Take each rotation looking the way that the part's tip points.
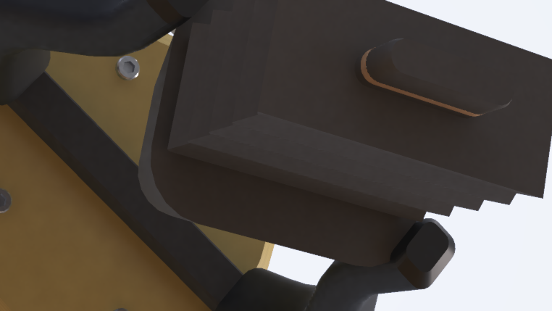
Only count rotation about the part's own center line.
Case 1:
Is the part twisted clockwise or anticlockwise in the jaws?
Clockwise

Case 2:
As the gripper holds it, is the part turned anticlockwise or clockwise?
Clockwise
